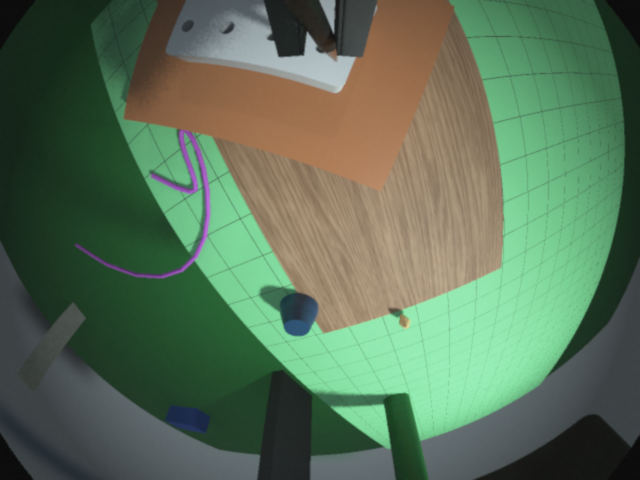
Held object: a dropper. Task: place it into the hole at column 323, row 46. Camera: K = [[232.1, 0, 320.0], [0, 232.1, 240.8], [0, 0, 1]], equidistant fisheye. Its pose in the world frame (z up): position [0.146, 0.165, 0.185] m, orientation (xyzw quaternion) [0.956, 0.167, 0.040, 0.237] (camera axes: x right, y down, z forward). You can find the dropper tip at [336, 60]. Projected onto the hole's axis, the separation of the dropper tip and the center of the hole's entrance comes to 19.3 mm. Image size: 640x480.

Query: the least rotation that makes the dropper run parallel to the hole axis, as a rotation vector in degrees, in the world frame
[-4, 10, 0]

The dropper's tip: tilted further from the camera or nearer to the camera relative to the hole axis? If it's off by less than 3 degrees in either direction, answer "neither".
neither

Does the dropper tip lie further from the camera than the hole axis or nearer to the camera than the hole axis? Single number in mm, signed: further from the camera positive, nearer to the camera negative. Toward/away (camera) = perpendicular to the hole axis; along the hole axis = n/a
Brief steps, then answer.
Tip at [336, 60], hole at [323, 46]
Gap along the axis ≈ 19.3 mm
Pushed straight in, it lands at [333, 70]
Its miss has a component of 22.8 px nearer to the camera
Scale that way ≈ 1.65 px/mm
Offset = 22.8 / 1.65 = 13.8 mm
=> -13.8

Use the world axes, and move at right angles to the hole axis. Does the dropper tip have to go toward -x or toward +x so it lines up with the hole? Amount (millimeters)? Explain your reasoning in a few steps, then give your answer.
Move to the right ≈ -6.7 mm, along [0.97, 0.24, 0.00]
Move further from the camera ≈ 13.8 mm, along [-0.24, 0.97, 0.00]
x: -6.7 × 0.97 + 13.8 × -0.24 = -9.8 mm
=> 9.8 mm -x

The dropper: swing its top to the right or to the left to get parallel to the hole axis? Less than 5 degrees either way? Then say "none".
right

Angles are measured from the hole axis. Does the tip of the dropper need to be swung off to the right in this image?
No.

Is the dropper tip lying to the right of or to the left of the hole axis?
right

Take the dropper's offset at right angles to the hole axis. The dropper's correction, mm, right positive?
-6.7 mm

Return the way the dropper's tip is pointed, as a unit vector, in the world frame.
[0.17, 0.07, -0.98]

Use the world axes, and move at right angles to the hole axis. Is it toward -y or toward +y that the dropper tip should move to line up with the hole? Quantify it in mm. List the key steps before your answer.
Move to the right ≈ -6.7 mm, along [0.97, 0.24, 0.00]
Move further from the camera ≈ 13.8 mm, along [-0.24, 0.97, 0.00]
y: -6.7 × 0.24 + 13.8 × 0.97 = 11.8 mm
=> 11.8 mm +y

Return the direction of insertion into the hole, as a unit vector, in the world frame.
[0.00, 0.00, -1.00]
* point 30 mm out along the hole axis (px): [324, 24]
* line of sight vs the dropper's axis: 18 degrees
